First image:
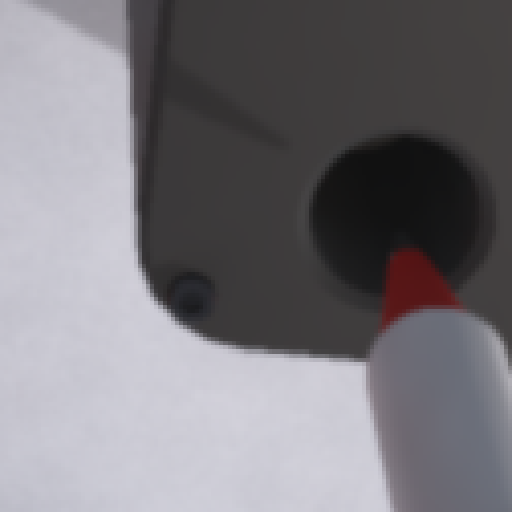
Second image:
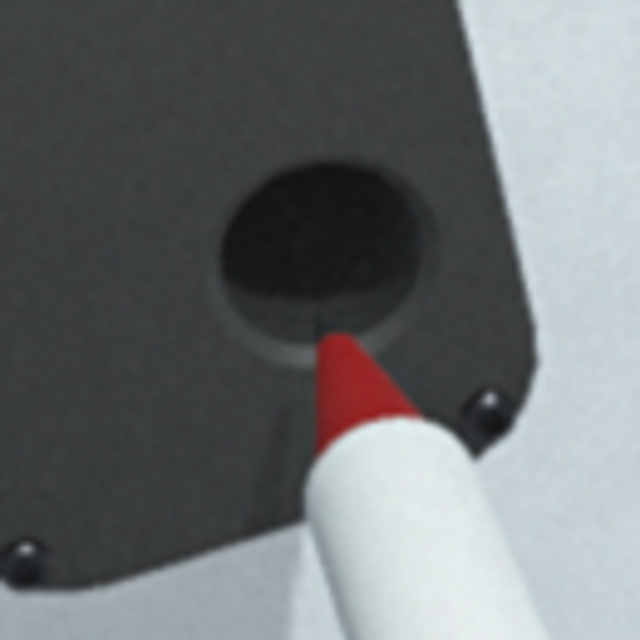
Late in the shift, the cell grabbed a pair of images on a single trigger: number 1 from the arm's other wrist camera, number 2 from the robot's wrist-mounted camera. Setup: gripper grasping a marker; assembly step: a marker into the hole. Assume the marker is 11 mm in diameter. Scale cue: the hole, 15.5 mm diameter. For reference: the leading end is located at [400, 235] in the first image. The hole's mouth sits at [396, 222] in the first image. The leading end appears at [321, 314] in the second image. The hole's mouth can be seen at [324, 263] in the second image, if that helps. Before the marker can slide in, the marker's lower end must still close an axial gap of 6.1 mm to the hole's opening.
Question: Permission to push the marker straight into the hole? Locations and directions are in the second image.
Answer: Yes. It's lined up and straight, so push it straight in.
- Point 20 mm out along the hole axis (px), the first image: [424, 326]
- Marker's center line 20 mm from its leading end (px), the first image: [428, 345]
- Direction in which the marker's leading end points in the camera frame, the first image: [-0.10, -0.58, 0.80]
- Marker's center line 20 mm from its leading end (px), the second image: [376, 457]
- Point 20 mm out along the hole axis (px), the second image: [377, 396]
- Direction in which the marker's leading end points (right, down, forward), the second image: [-0.21, -0.65, 0.73]
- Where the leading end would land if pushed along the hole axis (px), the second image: [307, 276]
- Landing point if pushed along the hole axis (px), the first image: [392, 206]
